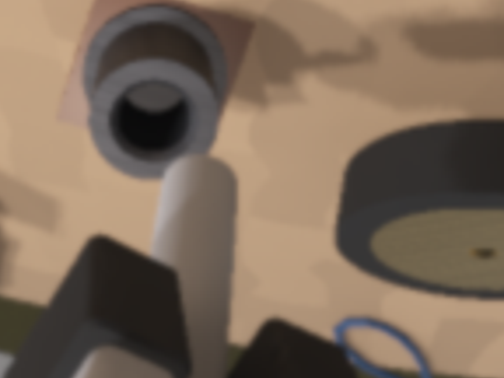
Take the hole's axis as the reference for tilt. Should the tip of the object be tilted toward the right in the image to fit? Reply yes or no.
no

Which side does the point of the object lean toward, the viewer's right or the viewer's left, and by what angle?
The viewer's right, 5°

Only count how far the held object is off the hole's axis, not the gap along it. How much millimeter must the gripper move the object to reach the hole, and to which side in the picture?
5.3 mm to the left

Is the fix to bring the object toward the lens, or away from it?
Toward the lens, 4.4 mm.

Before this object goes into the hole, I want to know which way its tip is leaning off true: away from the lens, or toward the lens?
Toward the lens

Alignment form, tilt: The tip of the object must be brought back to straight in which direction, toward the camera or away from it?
The tip must be brought back 9° away from the camera.
